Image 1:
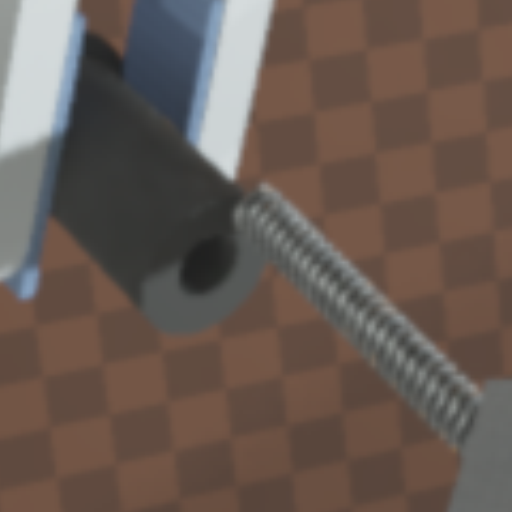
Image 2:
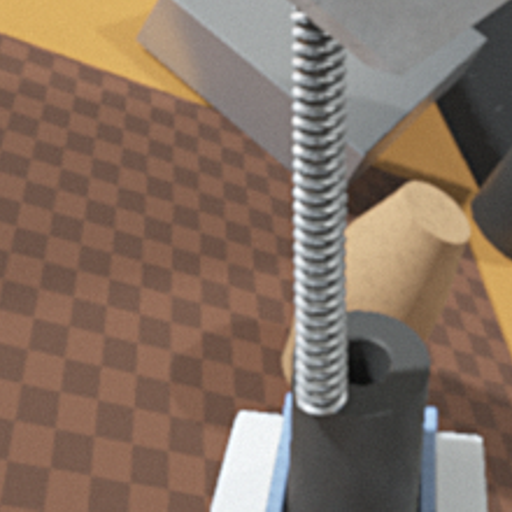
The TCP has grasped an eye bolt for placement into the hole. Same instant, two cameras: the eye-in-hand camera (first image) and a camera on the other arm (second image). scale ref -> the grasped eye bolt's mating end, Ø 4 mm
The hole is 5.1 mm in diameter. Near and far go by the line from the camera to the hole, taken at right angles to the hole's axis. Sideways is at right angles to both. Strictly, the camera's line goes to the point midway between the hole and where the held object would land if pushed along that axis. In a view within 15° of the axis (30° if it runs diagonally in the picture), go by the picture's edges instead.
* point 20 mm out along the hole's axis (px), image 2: (375, 149)
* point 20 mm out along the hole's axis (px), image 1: (361, 416)
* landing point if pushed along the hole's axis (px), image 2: (321, 401)
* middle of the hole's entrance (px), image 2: (361, 359)

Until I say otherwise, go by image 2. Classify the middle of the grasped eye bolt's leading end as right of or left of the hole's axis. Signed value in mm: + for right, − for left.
-3.0

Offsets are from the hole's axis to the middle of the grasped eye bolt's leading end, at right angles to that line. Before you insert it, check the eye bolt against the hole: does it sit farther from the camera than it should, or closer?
Closer

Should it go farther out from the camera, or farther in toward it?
Farther out from the camera, 4.5 mm.
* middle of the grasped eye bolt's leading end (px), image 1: (253, 206)
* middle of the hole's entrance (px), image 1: (209, 266)
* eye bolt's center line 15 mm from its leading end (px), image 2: (320, 224)
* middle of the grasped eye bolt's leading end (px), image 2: (321, 398)
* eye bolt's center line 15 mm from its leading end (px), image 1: (371, 324)
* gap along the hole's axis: 0.3 mm

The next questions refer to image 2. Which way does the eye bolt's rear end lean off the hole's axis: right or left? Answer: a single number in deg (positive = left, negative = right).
3

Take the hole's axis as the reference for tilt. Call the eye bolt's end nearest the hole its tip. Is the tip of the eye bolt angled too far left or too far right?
Too far right
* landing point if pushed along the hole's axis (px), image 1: (251, 204)

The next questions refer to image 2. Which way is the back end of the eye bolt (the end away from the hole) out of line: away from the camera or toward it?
Away from the camera

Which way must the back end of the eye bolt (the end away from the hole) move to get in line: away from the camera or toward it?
Toward it
